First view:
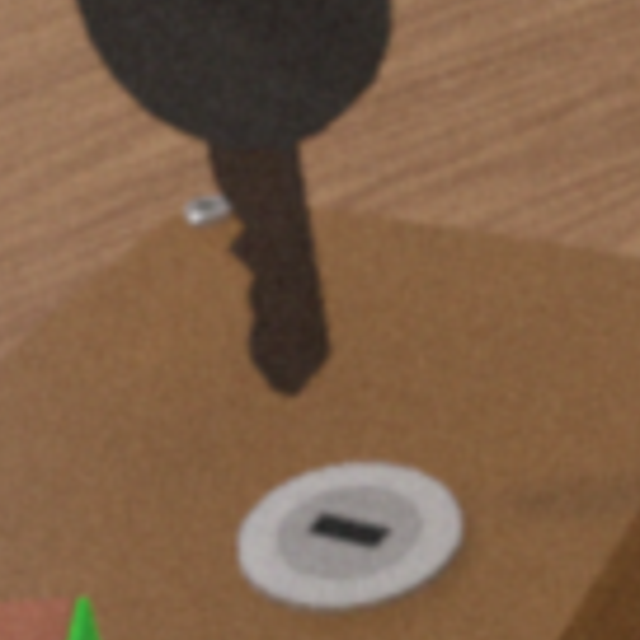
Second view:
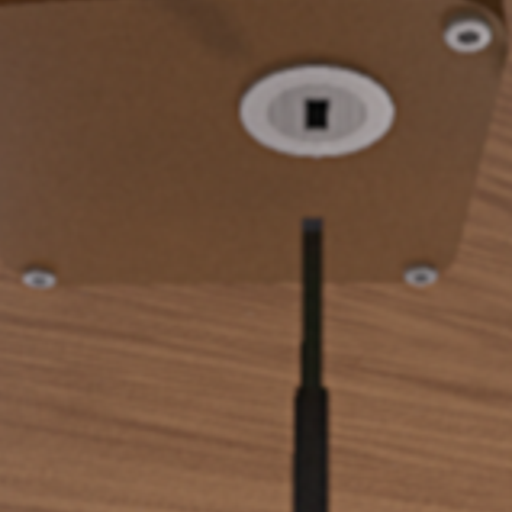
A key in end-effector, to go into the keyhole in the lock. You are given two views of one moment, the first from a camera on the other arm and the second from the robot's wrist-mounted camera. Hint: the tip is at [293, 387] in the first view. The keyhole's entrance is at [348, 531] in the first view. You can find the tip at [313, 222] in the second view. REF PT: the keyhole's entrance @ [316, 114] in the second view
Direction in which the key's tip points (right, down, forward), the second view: [0.00, -0.95, 0.32]
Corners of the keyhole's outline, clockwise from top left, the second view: [304, 97], [329, 97], [329, 130], [305, 130]
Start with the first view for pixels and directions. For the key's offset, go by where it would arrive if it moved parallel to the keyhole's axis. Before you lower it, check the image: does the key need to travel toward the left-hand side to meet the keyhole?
No
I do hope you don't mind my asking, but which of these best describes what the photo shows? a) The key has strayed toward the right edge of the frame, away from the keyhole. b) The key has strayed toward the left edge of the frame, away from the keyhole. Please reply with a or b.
b
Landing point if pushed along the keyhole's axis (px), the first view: [318, 520]
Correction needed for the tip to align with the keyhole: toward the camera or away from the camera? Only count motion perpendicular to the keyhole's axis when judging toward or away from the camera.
Toward
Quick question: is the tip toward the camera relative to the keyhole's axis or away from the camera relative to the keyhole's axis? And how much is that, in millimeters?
2 mm away
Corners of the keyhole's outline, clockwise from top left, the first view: [321, 512], [393, 528], [376, 550], [303, 533]
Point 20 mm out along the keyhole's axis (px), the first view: [315, 335]
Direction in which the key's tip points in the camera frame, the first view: [0.06, 0.73, 0.68]
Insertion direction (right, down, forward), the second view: [0.00, -0.95, 0.32]
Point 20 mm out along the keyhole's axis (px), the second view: [316, 252]
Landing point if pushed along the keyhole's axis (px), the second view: [313, 128]
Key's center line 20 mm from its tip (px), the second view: [312, 373]
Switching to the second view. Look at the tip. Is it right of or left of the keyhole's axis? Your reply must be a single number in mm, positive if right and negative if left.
0
